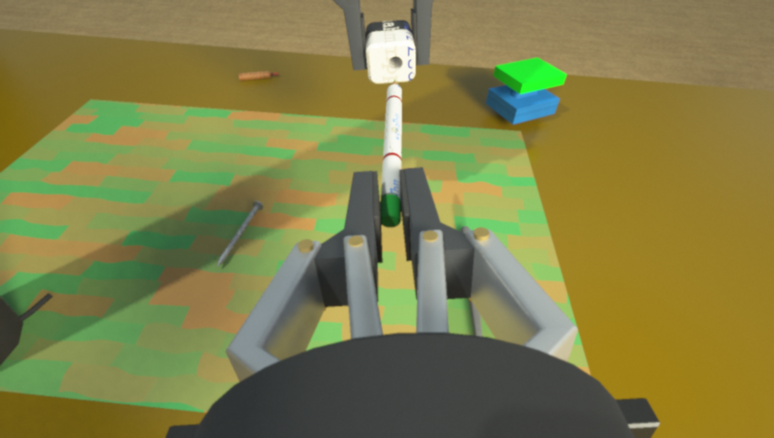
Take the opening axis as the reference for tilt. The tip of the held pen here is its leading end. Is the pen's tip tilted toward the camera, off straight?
No.
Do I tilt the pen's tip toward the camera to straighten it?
Yes.
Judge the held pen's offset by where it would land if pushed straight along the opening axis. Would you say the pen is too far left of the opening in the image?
Yes
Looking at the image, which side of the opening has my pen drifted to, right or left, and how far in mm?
Left, 2 mm
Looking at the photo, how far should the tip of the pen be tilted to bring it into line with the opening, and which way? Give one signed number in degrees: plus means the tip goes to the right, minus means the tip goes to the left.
-4°
